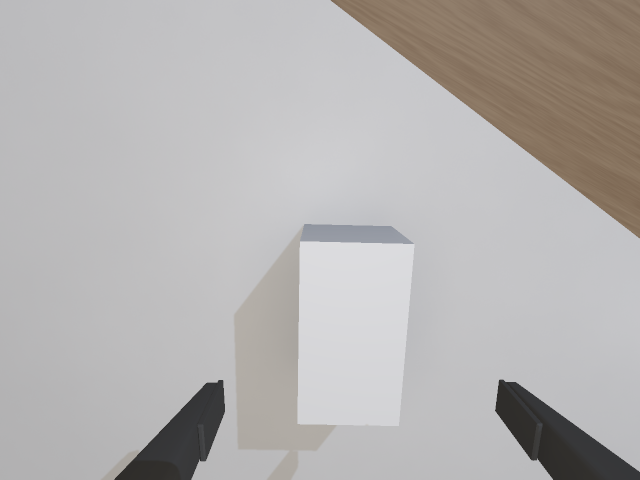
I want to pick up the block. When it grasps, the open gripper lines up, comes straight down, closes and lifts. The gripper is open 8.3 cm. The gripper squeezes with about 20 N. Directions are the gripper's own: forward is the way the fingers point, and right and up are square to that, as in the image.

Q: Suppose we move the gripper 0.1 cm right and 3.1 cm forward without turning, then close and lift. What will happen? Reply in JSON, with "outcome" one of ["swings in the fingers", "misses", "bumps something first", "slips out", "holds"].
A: {"outcome": "misses"}

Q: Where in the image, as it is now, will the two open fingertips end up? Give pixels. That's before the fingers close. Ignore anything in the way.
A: (249, 344) and (458, 344)

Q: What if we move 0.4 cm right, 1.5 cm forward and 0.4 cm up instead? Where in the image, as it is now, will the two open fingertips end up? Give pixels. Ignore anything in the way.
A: (247, 354) and (486, 354)

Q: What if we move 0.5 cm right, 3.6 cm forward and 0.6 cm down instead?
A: (260, 351) and (461, 351)

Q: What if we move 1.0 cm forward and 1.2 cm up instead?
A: (231, 343) and (483, 343)

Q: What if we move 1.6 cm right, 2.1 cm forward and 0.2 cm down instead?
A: (285, 361) and (510, 361)

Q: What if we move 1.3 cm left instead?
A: (182, 396) and (454, 395)

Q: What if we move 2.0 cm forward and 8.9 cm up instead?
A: (225, 98) and (494, 98)
